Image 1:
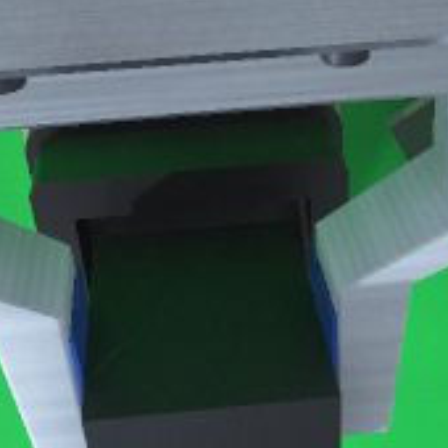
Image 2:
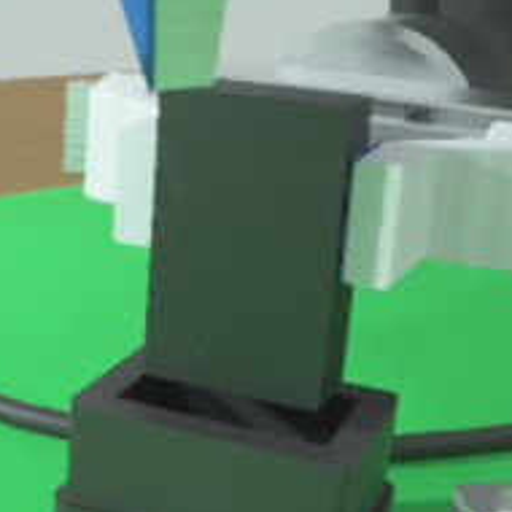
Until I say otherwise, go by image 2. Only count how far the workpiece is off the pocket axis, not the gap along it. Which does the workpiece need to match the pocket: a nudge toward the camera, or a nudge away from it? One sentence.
It needs a nudge toward the camera.
